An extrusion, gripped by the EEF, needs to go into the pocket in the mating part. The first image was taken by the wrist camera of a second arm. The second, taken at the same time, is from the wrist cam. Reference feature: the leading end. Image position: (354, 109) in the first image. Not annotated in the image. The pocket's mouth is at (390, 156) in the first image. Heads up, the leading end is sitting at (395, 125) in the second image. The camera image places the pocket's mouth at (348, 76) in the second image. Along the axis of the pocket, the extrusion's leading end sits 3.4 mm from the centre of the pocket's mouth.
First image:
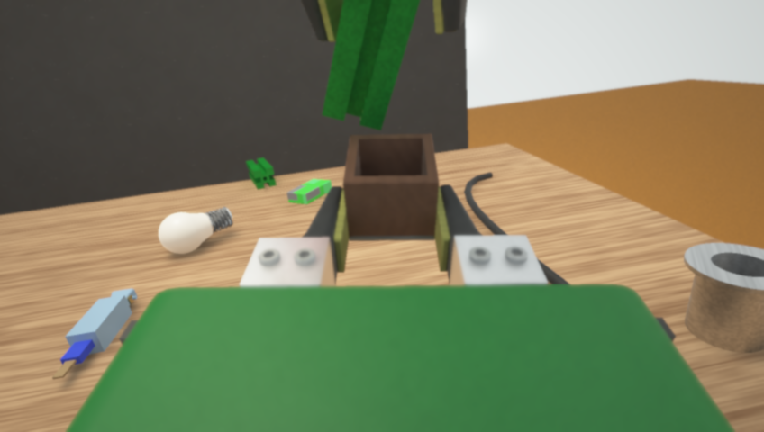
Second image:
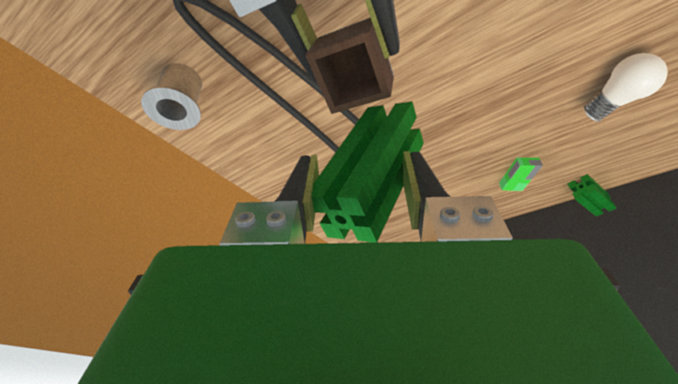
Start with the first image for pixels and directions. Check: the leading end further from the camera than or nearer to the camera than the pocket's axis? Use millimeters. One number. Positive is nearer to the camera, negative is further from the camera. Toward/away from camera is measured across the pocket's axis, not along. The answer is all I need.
-25.4

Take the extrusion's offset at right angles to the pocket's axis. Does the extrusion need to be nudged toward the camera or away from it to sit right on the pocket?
Toward it

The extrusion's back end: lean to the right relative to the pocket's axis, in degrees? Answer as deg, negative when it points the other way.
+17

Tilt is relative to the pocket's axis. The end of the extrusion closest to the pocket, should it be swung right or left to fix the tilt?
It should be swung right.

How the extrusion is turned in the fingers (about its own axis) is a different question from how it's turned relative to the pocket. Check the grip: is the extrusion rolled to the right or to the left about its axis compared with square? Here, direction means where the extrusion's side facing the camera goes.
right
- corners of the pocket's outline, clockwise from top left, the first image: (358, 138), (423, 138), (427, 175), (354, 176)
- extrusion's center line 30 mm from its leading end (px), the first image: (376, 20)
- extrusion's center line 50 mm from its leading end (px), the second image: (347, 207)
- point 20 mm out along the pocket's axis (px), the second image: (340, 98)
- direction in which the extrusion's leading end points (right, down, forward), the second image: [0.42, -0.67, 0.61]
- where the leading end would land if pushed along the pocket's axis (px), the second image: (396, 121)
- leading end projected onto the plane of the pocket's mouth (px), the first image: (355, 118)
